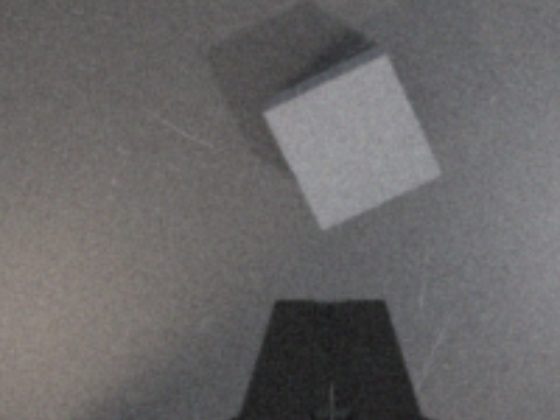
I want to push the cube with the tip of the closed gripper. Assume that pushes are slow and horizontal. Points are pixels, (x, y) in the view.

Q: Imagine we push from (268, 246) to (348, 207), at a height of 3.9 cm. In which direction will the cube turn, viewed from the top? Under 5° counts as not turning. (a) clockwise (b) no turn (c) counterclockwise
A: c
